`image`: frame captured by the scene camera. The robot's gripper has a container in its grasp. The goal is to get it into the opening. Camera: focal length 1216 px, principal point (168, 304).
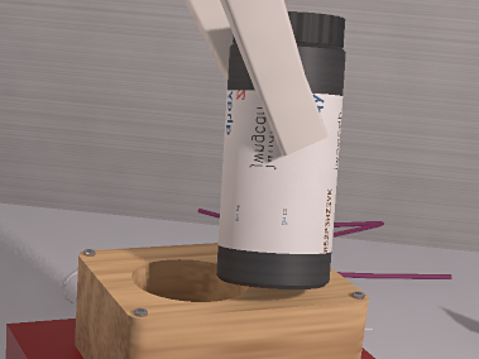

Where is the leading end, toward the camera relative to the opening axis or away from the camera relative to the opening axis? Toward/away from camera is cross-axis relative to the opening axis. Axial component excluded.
toward
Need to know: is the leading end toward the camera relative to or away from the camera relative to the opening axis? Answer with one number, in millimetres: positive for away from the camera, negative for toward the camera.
-11.6
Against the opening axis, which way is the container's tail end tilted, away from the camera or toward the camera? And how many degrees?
away, 14°
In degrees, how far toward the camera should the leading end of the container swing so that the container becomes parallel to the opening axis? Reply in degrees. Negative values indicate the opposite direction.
-14
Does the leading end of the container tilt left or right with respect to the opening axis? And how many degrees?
right, 2°
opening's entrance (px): (190, 279)
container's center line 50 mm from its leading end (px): (279, 168)
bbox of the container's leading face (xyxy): [220, 275, 323, 289]
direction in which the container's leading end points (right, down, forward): [-0.05, 0.99, 0.14]
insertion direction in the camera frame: [-0.07, 0.93, 0.37]
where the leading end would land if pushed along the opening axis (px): (270, 296)
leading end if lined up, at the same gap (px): (191, 265)
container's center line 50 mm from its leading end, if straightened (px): (283, 173)
